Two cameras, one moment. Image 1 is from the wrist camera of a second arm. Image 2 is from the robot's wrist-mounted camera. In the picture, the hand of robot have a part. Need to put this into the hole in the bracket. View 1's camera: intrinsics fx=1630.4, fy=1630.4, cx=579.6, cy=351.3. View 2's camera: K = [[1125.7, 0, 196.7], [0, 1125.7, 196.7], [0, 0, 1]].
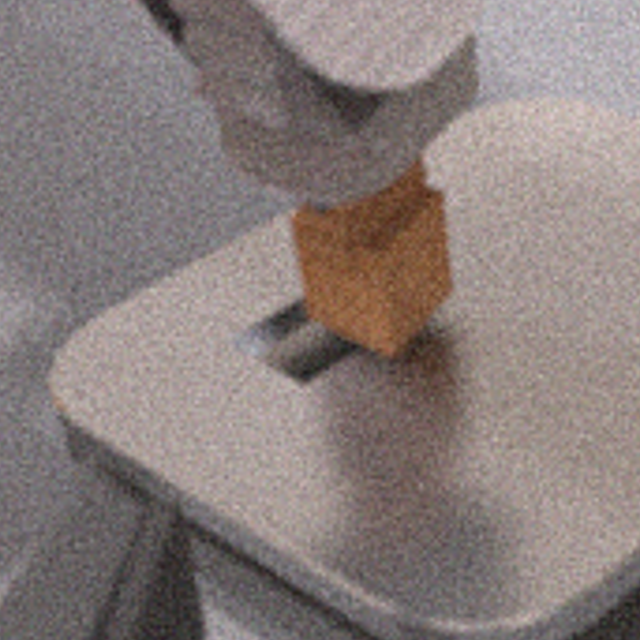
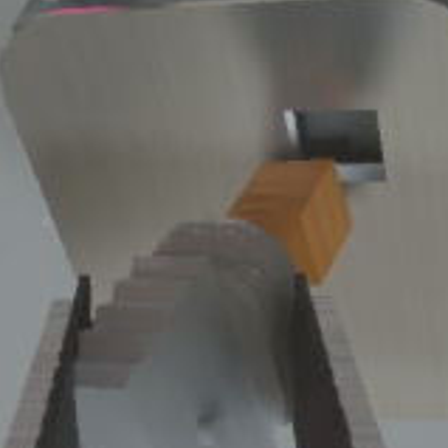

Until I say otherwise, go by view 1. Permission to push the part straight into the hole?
Not yet. Tilt the part's back end 11 deg further from the camera, pivoting on its leading end. Roll it 8 deg clockwise, as seen from its back end. Move the part 8 mm to the left and 1 mm nearer to the camera. Then guide it straight in.
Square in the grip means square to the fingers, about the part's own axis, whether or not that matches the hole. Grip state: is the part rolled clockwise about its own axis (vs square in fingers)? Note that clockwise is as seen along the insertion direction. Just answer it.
no
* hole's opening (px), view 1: (308, 335)
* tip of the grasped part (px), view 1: (382, 307)
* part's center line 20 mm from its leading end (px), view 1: (360, 158)
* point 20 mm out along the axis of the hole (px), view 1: (281, 165)
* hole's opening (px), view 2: (336, 146)
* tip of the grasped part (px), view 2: (308, 192)
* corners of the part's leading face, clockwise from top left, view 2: (265, 162), (333, 158), (351, 222), (284, 223)
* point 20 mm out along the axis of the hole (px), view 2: (310, 249)
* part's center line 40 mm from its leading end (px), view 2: (192, 384)
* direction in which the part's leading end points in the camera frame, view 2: [0.40, -0.54, 0.74]
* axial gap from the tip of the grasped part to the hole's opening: 2 mm
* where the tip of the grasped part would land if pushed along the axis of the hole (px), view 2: (310, 183)
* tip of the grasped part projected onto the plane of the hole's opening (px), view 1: (384, 322)
